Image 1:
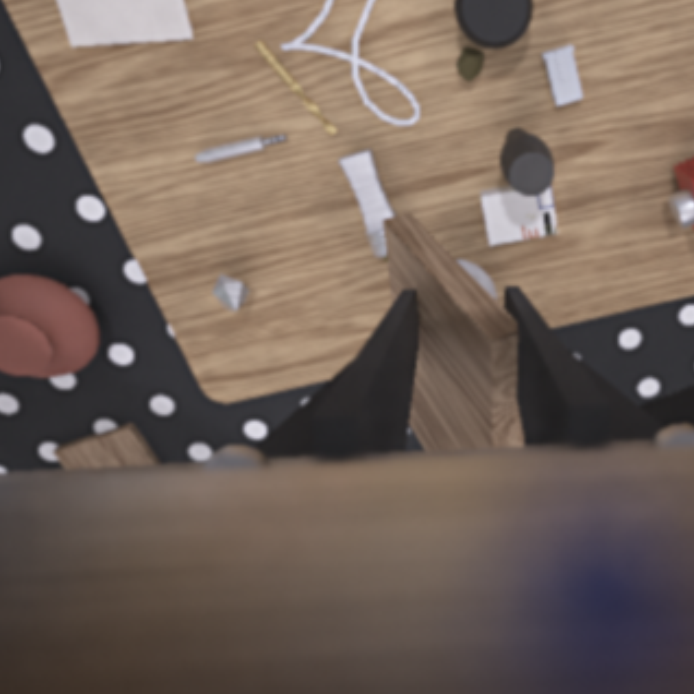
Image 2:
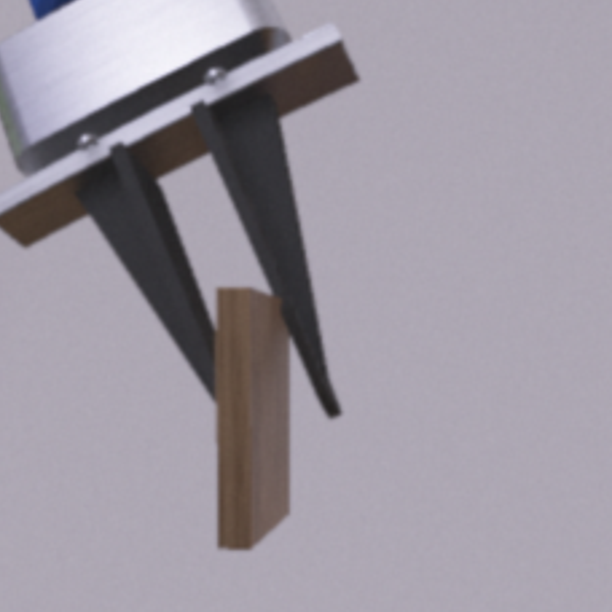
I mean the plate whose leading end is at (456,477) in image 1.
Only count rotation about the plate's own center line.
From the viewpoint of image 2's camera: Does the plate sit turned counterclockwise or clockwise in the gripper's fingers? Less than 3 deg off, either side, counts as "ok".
clockwise

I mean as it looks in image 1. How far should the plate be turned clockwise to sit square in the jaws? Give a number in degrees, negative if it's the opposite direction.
+25.0

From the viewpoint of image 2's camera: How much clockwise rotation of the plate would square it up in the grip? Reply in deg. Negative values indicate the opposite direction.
-25.0

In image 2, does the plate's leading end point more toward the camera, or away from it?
toward

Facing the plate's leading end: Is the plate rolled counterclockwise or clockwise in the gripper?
clockwise
